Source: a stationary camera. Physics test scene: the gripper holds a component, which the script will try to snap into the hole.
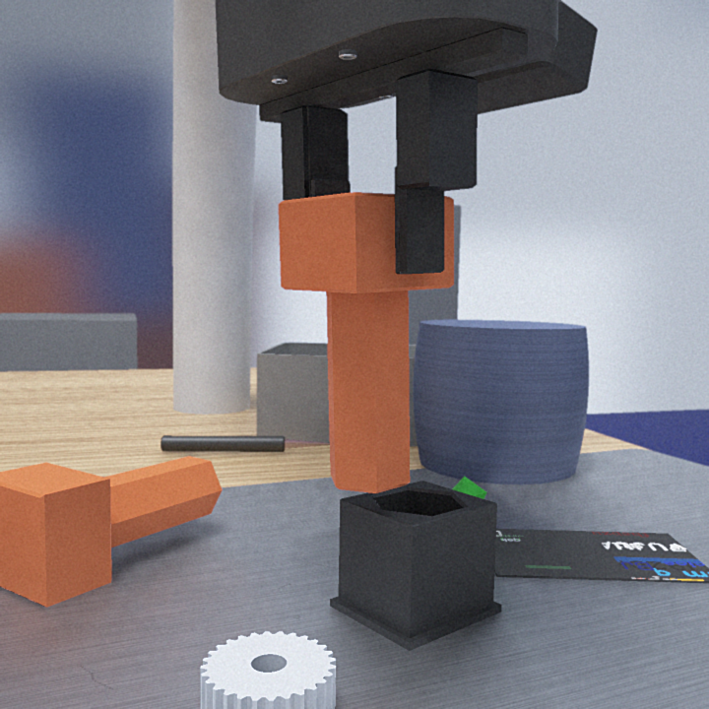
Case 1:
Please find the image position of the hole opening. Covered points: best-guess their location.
[418, 500]
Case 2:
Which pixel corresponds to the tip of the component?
[369, 481]
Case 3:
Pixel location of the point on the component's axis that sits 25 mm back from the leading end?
[368, 406]
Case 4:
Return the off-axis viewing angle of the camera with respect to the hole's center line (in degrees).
73.4
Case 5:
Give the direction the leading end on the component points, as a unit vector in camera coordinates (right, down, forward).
[0.02, 0.99, 0.14]
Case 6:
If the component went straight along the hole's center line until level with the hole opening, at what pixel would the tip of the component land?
[368, 505]
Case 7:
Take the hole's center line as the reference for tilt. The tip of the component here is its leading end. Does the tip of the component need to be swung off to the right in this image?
No.
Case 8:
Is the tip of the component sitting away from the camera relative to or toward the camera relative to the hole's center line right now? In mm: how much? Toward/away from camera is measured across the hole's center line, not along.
7.8 mm toward
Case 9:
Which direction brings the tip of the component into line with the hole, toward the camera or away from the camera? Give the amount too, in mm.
7.8 mm away
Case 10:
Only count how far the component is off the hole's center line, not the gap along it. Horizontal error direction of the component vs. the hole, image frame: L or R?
L
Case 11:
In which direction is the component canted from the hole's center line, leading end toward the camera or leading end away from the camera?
away
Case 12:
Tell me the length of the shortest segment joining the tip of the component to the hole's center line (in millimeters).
18.2
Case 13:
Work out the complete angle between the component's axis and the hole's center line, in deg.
3.2
